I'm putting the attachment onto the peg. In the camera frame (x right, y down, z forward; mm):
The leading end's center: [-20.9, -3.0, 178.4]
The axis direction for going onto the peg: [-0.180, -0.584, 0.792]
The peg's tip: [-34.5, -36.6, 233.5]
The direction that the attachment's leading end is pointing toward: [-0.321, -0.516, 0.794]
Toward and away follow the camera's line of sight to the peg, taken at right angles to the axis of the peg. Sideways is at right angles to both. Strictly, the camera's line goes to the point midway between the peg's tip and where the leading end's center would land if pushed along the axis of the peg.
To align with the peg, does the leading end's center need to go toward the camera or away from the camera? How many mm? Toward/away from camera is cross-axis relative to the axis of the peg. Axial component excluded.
Away, 5.6 mm
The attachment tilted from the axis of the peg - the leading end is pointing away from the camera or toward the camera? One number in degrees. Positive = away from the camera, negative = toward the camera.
+3
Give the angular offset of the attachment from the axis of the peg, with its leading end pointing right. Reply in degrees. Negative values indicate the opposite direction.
-8
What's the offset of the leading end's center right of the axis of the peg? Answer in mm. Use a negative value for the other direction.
+2.0
